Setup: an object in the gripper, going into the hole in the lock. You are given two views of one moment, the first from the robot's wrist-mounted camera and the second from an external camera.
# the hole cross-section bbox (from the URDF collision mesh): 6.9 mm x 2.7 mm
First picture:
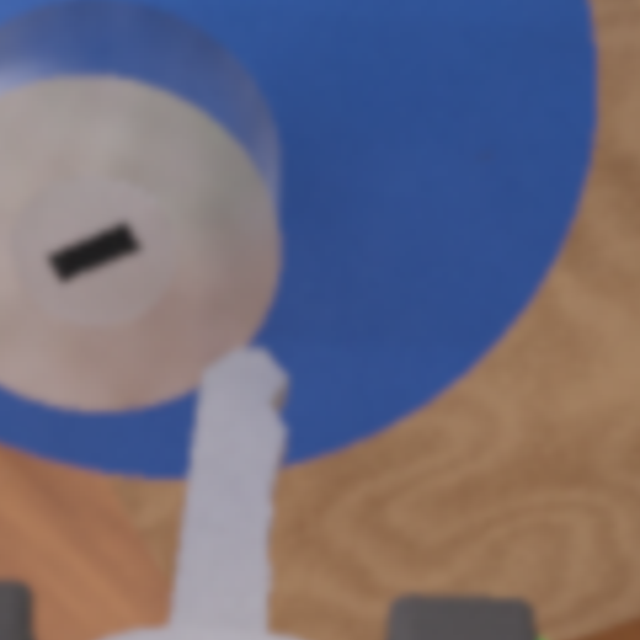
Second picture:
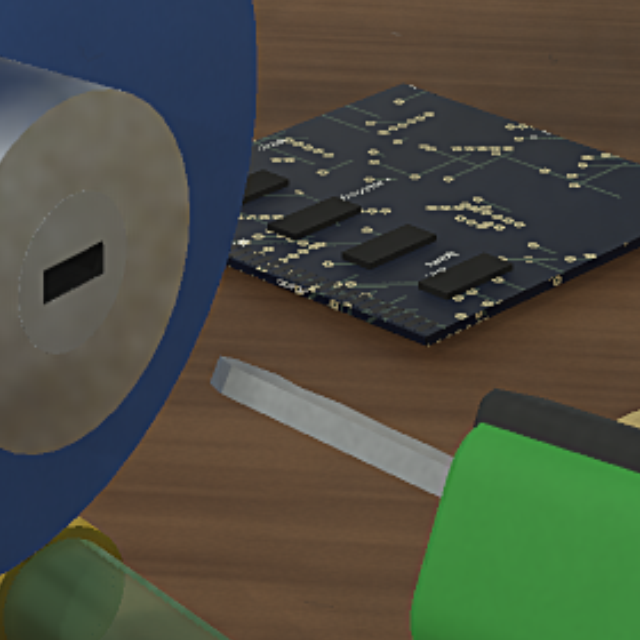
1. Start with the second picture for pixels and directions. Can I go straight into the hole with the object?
Not yet. Tilt the object's rear end 5 deg up in the image and 3 deg away from the camera, pivoting on its tip. Turn it 27 deg counterclockwise, as seen from its rear end. Move the object 3.6 mm up in the image and 12.1 mm toward the camera. Then guide it straight in.

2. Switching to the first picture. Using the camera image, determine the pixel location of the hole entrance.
[93, 252]

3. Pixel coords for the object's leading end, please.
[249, 361]

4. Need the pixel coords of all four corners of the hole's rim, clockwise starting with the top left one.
[44, 255], [126, 219], [143, 249], [61, 284]

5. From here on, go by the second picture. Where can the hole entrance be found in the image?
[73, 272]

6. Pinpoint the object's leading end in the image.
[222, 370]

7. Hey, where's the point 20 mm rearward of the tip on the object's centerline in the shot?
[424, 465]

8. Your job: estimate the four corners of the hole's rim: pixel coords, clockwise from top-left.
[42, 271], [102, 240], [103, 273], [43, 304]

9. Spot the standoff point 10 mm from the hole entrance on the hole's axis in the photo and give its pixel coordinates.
[179, 306]

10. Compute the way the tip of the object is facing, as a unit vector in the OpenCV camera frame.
[-0.77, -0.26, 0.58]

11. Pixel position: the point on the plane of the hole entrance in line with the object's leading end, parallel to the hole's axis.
[147, 346]

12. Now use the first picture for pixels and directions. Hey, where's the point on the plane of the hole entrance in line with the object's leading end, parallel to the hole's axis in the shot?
[250, 309]

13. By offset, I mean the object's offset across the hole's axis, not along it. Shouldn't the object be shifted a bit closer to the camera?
Yes

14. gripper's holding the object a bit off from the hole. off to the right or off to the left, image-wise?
to the right

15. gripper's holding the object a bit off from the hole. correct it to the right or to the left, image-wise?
to the left
